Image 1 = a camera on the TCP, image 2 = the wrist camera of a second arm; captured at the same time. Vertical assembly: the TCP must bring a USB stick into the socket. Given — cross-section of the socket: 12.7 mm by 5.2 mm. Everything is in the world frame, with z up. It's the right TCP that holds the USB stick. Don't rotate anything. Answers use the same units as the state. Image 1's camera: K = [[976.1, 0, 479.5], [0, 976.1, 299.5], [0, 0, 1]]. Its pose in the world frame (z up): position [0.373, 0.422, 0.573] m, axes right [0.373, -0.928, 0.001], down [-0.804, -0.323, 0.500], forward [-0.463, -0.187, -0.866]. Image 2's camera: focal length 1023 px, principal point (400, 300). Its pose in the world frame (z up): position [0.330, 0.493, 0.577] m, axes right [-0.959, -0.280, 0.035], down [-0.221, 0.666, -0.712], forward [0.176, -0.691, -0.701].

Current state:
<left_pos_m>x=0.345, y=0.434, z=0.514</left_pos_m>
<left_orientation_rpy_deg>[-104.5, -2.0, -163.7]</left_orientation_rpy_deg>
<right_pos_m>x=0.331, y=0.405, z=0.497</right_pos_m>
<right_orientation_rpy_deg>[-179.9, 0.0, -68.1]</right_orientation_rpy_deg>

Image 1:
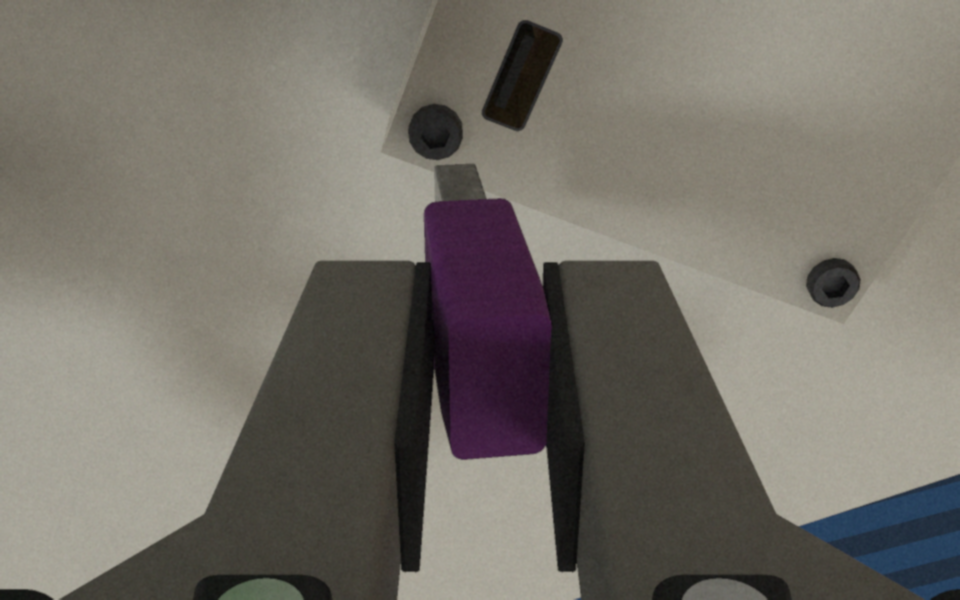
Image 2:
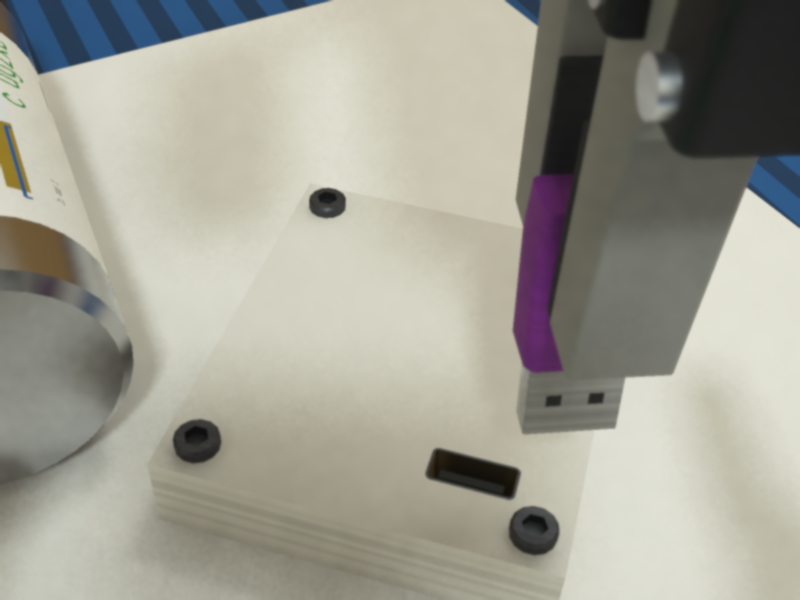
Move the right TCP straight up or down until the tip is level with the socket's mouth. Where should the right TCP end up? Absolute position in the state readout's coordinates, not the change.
x=0.331, y=0.405, z=0.476
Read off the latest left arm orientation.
[-104.5, -2.0, -163.7]
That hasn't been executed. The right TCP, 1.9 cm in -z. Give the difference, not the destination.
x=0.000, y=0.000, z=-0.019
